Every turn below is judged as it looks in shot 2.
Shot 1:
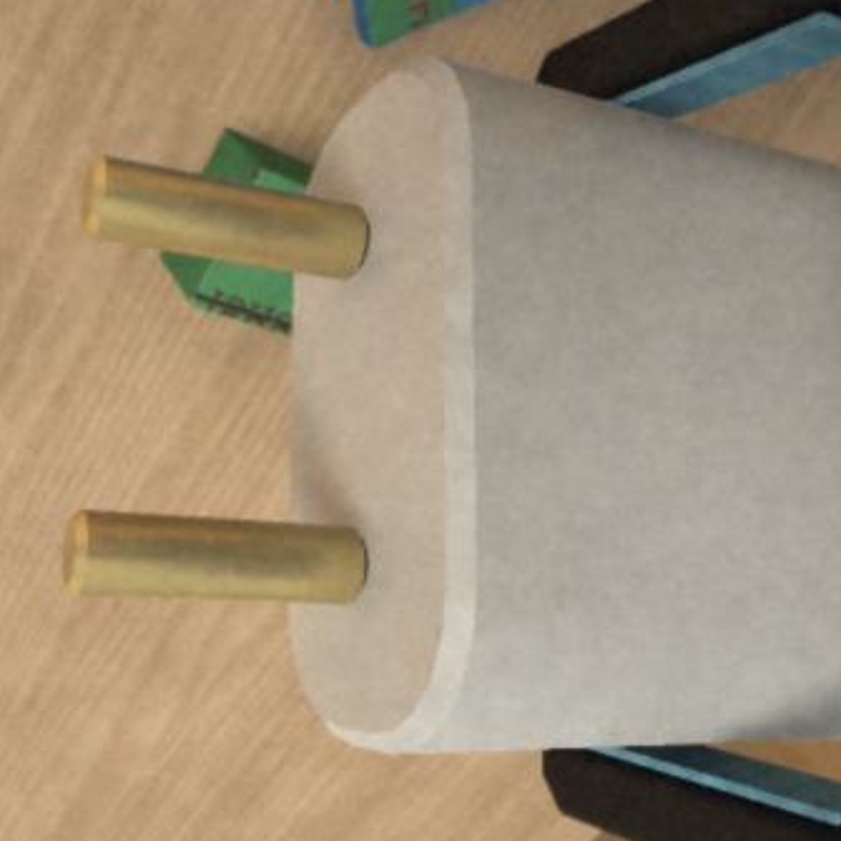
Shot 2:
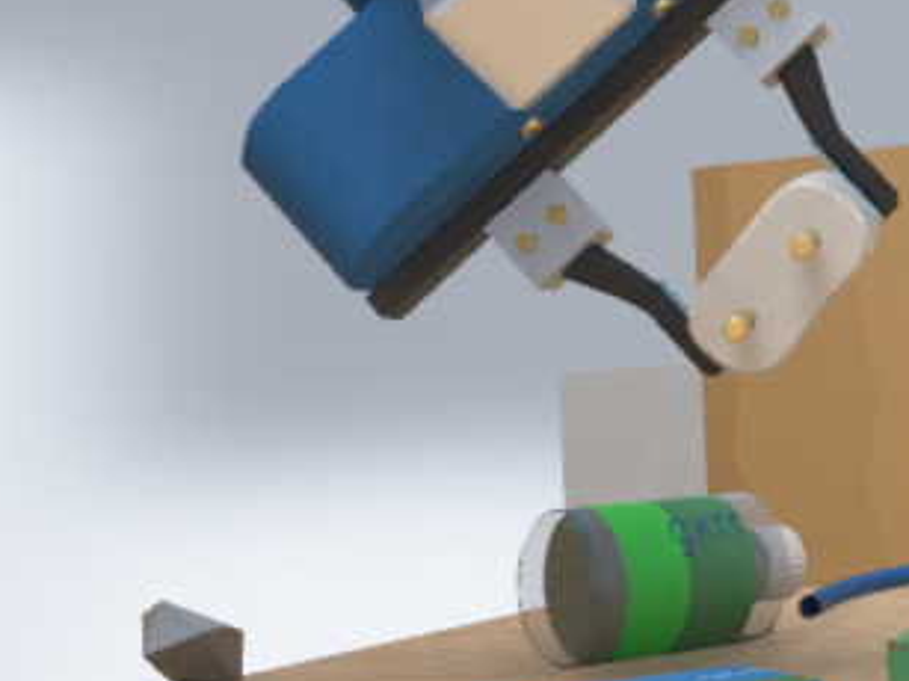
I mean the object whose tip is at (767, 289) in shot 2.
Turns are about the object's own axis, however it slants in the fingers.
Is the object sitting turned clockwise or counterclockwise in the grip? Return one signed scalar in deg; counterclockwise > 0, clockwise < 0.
8
